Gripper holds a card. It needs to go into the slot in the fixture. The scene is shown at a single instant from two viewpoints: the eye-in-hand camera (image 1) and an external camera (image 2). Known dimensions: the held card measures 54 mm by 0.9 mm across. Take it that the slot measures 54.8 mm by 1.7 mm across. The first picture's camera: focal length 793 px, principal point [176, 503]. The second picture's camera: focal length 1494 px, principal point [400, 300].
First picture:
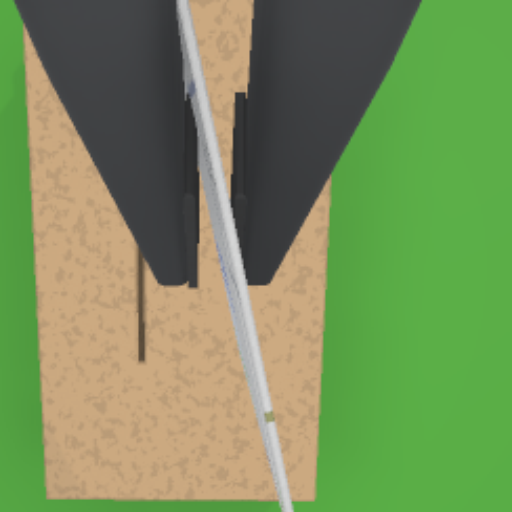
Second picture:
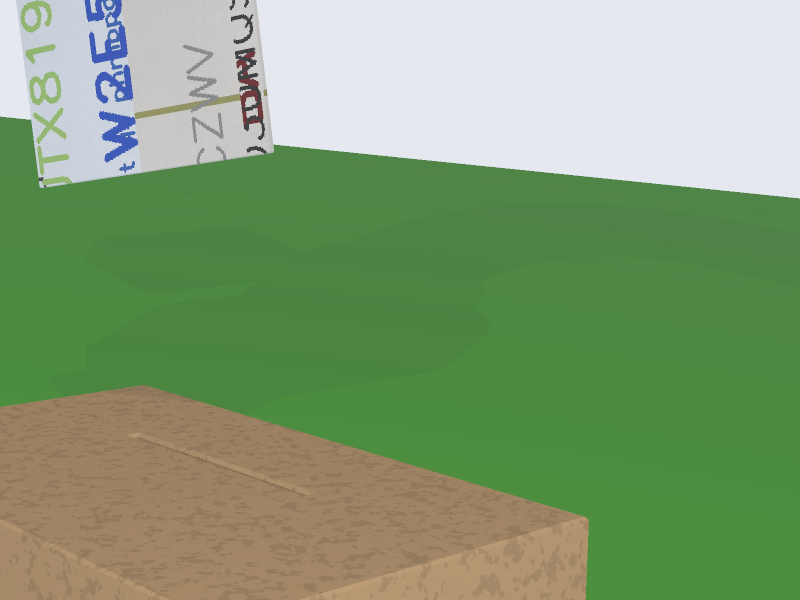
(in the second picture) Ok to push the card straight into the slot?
Not yet. Tilt the card's rear end 7° right and 7° toward the camera, pivoting on its leading end. Turn it 14° clockwise, as seen from its rear end. Move the card 11.4 mm right and 15.4 mm away from the camera. Then slide it straight in.
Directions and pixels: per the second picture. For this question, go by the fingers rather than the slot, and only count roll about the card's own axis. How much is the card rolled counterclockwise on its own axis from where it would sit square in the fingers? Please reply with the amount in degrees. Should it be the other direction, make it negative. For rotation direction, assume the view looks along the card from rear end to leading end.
13
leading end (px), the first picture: [212, 218]
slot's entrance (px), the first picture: [140, 256]
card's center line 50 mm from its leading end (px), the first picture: [227, 260]
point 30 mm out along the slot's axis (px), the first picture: [130, 254]
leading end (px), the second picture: [150, 171]
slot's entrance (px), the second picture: [215, 461]
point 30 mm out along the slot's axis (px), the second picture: [215, 305]
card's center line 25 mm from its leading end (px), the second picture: [132, 26]
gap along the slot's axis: 55.9 mm
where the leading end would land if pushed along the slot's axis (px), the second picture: [152, 485]
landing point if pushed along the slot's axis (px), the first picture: [209, 232]
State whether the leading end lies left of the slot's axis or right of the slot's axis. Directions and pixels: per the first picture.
right
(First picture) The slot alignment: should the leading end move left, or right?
left
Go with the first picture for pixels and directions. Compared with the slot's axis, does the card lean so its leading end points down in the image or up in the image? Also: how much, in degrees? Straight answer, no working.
up, 9°
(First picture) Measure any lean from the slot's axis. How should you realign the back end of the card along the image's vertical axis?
Tilt it up
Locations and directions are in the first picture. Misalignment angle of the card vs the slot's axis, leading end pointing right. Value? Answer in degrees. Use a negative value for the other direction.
-2
